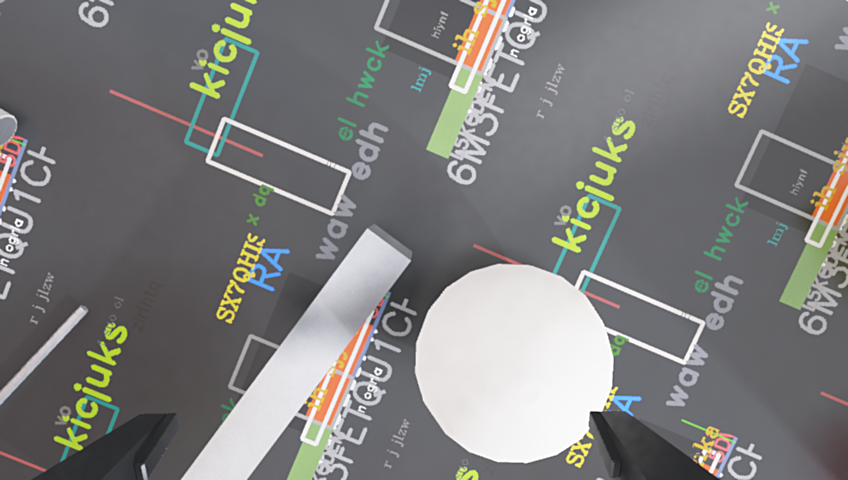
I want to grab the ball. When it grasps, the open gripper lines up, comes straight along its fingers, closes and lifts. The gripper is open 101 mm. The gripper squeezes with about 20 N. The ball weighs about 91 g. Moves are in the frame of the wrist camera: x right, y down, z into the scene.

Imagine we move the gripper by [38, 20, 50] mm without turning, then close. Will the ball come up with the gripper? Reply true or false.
false

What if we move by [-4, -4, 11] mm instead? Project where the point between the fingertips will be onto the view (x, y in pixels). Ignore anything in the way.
[369, 390]

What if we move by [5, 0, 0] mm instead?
[403, 418]

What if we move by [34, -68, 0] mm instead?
[520, 144]

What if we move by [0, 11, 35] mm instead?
[393, 420]
